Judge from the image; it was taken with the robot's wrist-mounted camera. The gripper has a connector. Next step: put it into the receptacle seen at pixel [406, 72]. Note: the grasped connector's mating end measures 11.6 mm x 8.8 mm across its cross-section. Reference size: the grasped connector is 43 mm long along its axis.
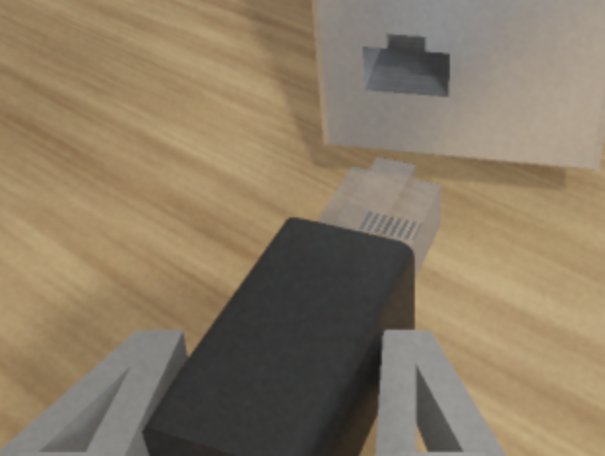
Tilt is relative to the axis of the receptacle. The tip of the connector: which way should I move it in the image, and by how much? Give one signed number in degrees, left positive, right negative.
9°

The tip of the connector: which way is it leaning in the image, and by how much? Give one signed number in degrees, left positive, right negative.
-9°

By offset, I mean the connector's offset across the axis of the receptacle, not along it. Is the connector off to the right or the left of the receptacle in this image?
The right

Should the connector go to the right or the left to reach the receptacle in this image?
The left

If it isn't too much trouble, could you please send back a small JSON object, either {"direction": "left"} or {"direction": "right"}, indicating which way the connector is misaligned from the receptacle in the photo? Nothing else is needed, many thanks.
{"direction": "right"}

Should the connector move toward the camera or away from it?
toward
